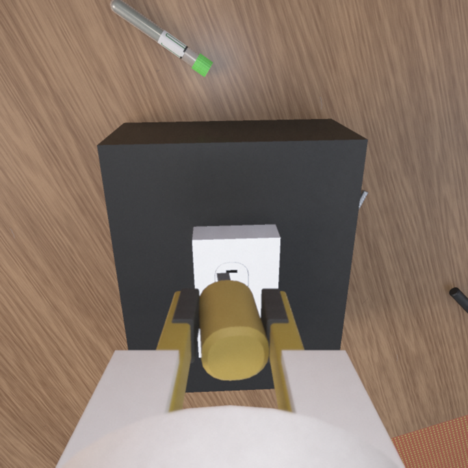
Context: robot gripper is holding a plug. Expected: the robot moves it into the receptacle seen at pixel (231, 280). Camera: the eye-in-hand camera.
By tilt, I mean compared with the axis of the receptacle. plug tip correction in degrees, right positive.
4

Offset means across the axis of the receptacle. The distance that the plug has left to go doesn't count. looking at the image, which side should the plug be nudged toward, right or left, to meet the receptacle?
right

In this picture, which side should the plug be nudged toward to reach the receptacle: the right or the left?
It should be nudged toward the right.

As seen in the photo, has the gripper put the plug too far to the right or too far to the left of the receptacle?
It has put it too far to the left.

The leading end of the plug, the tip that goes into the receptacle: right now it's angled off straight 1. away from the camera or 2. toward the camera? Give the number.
1

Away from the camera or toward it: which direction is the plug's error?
Toward the camera.

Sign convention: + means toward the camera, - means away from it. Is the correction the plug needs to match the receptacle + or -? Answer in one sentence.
The correction is -.
